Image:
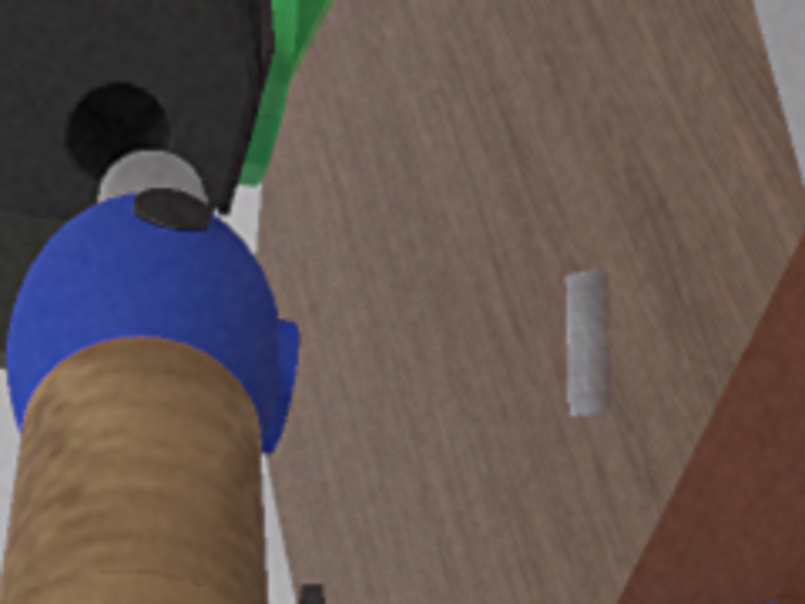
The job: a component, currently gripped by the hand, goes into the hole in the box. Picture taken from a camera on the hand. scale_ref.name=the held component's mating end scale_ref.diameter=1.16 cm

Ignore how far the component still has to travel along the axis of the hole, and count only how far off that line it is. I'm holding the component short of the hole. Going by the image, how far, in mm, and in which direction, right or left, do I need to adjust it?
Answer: 3 mm, left
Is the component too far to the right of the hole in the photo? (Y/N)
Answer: Y
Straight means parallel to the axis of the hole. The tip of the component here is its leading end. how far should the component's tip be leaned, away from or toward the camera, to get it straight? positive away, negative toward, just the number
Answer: -4°
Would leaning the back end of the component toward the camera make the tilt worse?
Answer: Yes
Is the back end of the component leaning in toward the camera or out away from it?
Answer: toward
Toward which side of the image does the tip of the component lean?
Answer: Right
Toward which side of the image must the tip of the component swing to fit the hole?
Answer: Left
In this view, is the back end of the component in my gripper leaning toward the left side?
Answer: Yes
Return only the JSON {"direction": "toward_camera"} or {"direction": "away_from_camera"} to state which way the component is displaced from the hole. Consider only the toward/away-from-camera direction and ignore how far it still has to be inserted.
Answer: {"direction": "toward_camera"}
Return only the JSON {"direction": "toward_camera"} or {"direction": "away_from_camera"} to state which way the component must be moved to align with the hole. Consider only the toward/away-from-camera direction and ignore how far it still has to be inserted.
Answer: {"direction": "away_from_camera"}
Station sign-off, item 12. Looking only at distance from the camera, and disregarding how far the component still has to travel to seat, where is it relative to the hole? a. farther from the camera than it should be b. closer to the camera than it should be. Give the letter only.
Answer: b
